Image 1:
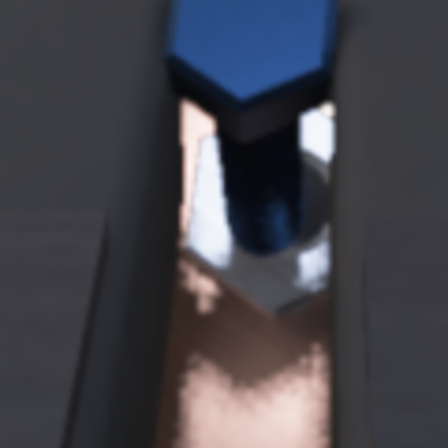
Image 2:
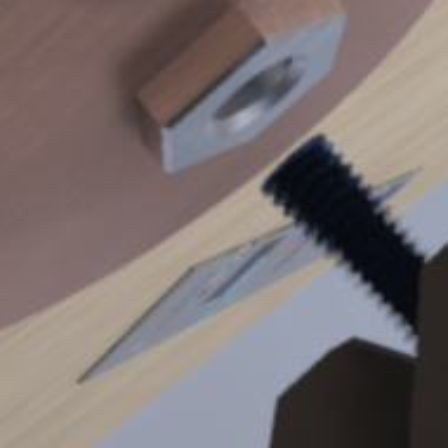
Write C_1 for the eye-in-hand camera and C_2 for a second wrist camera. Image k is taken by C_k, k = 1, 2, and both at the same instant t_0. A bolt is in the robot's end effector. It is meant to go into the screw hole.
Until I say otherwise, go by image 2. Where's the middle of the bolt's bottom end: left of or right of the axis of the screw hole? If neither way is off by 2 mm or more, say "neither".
neither

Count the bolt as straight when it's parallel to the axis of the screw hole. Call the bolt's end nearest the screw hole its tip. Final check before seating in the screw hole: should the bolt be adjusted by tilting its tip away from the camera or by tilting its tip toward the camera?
It should be adjusted by tilting its tip 3° away from the camera.

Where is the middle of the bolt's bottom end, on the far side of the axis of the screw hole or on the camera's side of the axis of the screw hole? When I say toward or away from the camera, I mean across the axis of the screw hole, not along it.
camera's side

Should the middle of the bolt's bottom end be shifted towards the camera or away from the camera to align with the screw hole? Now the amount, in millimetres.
3 mm away

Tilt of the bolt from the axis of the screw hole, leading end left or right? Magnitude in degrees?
4° left

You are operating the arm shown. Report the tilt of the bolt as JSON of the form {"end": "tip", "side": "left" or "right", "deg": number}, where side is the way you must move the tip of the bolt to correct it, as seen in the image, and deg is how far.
{"end": "tip", "side": "right", "deg": 4}
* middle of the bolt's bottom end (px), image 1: [264, 218]
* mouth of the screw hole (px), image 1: [286, 199]
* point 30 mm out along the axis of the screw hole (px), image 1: [283, 76]
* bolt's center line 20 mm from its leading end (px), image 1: [257, 113]
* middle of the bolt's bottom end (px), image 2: [291, 161]
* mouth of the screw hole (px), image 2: [258, 97]
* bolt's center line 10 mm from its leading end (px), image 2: [395, 270]
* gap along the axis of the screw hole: 6 mm
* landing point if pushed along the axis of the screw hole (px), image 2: [237, 96]
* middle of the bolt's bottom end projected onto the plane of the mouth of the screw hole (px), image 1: [265, 236]

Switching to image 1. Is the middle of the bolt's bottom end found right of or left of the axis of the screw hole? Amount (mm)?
2 mm left

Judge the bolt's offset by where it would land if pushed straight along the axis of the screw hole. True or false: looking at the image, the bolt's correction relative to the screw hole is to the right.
True
